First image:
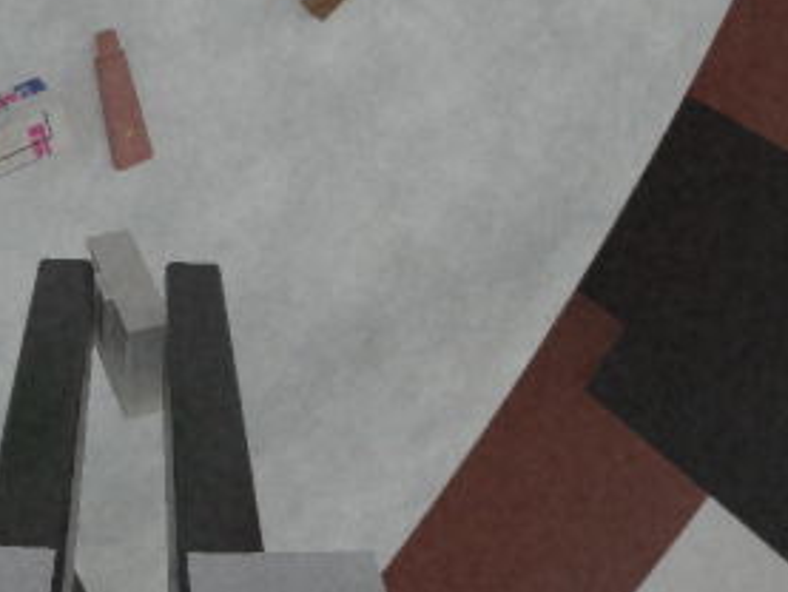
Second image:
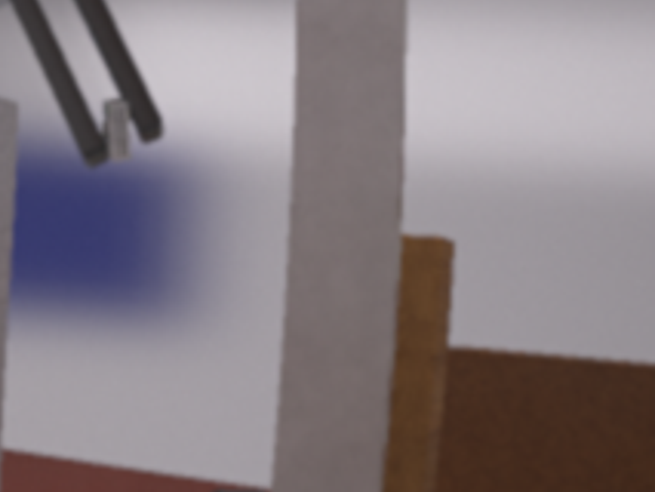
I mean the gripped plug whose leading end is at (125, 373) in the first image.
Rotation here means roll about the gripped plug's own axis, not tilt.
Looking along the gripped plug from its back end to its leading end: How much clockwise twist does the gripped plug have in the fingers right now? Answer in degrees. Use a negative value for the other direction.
-20
